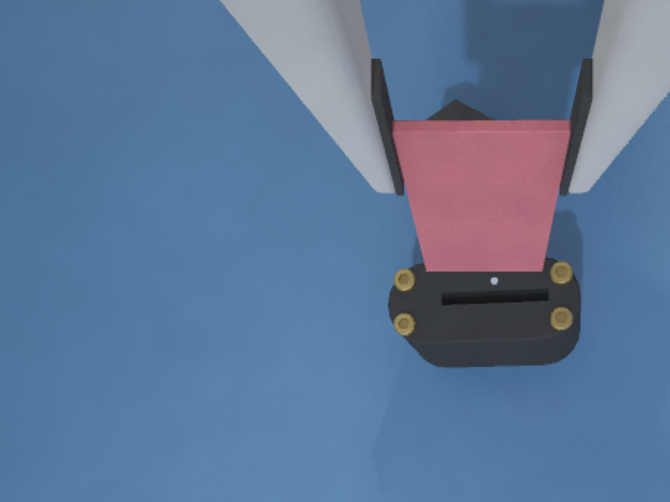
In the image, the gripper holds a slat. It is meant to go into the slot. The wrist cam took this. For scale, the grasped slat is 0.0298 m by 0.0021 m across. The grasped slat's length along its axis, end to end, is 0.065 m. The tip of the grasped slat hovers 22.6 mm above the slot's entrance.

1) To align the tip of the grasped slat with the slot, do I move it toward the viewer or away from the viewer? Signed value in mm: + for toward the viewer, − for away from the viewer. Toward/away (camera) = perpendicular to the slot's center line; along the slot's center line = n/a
0
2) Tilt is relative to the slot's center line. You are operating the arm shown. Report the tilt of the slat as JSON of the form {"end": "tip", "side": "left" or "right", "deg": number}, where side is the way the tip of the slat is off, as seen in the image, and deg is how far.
{"end": "tip", "side": "left", "deg": 7}
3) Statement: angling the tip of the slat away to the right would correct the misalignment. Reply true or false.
true
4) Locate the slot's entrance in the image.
[494, 296]
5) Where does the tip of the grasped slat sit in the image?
[484, 267]
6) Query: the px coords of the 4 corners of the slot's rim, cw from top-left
[441, 293], [548, 288], [548, 300], [441, 305]
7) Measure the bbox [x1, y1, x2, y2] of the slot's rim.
[441, 288, 548, 305]
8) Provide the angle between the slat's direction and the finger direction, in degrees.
1
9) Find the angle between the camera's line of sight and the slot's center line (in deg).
19
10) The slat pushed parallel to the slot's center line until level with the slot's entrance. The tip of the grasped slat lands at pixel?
[494, 295]
